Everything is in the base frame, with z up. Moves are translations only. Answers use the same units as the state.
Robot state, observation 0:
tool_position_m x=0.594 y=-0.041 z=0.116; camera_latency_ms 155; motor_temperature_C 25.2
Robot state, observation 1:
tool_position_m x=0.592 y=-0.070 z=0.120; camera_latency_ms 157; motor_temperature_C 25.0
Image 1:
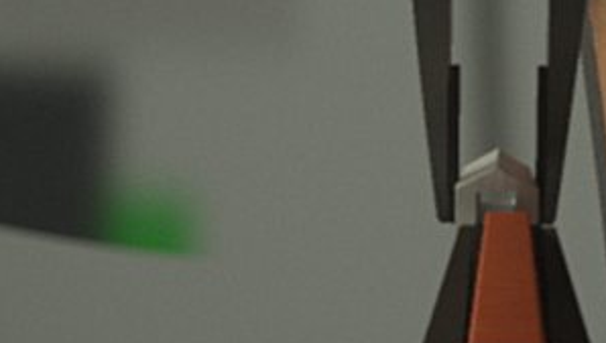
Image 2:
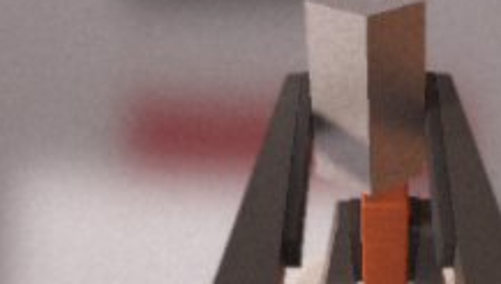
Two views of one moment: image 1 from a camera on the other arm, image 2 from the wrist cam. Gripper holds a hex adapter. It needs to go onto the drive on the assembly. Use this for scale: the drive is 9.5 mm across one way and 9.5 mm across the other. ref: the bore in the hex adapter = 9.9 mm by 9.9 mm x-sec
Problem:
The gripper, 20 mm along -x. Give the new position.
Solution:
x=0.572 y=-0.070 z=0.120
